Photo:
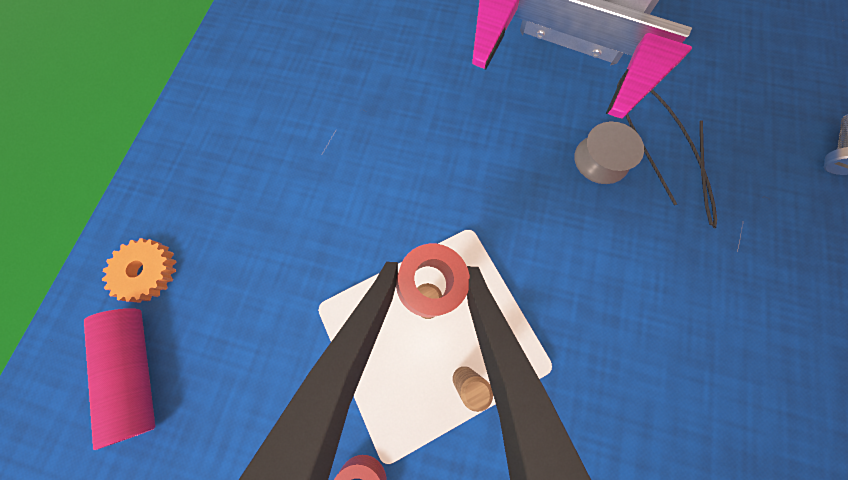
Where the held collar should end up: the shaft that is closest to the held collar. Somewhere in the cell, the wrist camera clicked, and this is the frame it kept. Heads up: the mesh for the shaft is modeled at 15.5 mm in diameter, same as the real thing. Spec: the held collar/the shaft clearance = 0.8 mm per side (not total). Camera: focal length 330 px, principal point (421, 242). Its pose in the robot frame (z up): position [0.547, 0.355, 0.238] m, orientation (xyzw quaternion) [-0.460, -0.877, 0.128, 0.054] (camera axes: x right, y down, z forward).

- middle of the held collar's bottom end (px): (428, 284)
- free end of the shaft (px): (427, 297)
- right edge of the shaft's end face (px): (438, 297)
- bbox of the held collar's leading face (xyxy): [396, 252, 459, 317]
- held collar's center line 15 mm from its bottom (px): (433, 279)
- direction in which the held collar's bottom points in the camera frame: [-0.13, 0.26, 0.96]
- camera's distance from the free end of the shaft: 17.0 cm
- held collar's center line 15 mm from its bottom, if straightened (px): (428, 278)
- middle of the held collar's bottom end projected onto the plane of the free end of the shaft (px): (428, 287)
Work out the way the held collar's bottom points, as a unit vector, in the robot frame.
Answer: [0.08, -0.13, -0.99]
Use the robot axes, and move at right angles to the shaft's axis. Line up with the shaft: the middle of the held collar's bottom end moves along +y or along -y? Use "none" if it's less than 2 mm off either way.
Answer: +y
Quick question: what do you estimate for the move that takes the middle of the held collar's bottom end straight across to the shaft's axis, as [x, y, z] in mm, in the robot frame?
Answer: [4.4, 2.4, 0.0]
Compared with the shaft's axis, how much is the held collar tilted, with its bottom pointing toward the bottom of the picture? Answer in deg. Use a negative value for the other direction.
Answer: -0.6
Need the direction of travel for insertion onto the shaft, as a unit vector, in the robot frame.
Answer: [0.00, 0.00, -1.00]
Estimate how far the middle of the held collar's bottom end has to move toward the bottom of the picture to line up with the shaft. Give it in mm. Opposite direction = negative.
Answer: 5.0
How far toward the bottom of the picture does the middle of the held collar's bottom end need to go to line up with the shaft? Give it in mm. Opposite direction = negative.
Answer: 5.0
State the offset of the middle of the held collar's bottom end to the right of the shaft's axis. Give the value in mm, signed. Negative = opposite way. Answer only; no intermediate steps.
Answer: 0.5
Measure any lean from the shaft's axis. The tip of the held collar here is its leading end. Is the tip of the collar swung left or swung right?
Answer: It's swung left.
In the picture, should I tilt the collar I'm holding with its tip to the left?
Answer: No
